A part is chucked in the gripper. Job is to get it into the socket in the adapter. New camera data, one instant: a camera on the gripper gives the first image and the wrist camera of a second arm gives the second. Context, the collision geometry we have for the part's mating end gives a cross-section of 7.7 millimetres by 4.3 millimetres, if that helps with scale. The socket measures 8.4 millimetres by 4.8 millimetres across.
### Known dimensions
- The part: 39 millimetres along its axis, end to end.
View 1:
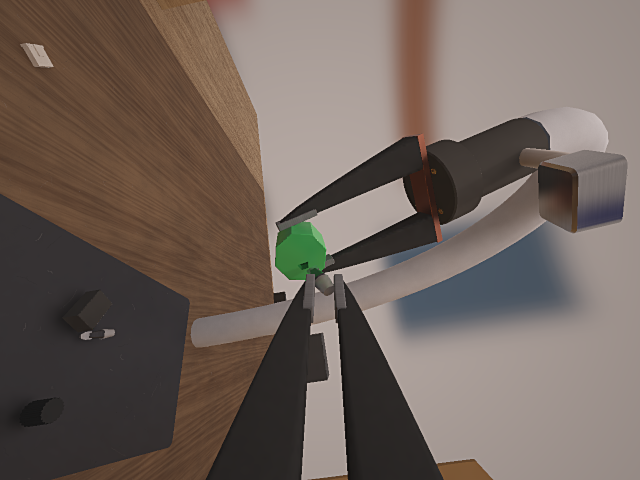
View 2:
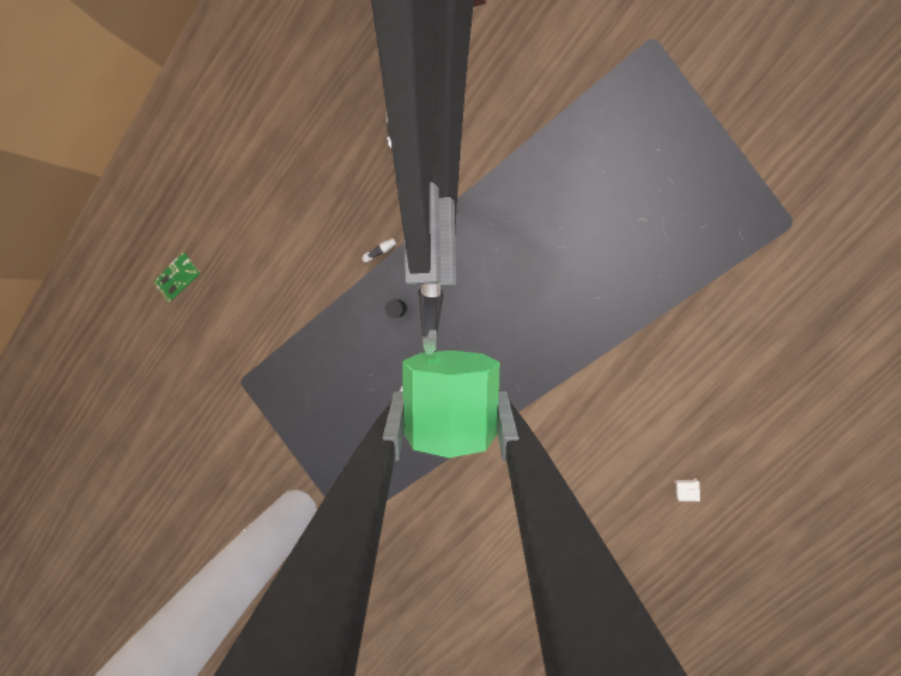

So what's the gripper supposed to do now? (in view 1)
Tilt the part's rear end 12 degrees left and 6 degrees away from the camera, pivoting on its tip. Roll it 10 degrees clockwise, as seen from its rear end. Move the part 4.8 mm left and 0.5 mm towards the camera. Then guide it straight in.
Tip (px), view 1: (311, 268)
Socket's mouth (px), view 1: (304, 266)
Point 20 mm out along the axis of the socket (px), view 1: (305, 279)
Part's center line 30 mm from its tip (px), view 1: (324, 284)
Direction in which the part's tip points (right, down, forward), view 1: [-0.29, -0.22, 0.93]
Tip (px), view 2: (428, 353)
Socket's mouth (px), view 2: (433, 361)
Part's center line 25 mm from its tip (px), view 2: (430, 288)
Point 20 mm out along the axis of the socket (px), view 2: (433, 309)
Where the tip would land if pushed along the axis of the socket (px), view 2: (428, 364)
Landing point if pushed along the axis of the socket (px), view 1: (310, 266)
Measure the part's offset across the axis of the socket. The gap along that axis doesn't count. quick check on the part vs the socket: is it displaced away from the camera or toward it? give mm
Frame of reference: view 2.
toward the camera, 4.4 mm
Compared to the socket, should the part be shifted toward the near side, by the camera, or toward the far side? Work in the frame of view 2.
Toward the far side, 4.4 mm.
